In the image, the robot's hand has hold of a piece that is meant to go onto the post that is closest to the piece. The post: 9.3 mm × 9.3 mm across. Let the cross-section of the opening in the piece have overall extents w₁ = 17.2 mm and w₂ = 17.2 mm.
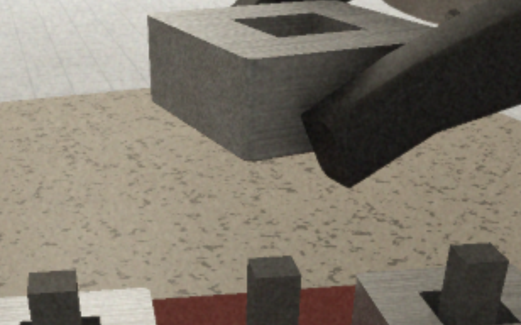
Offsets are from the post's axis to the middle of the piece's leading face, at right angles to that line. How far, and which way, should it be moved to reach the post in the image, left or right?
2.2 mm left
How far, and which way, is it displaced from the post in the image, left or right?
2.2 mm right
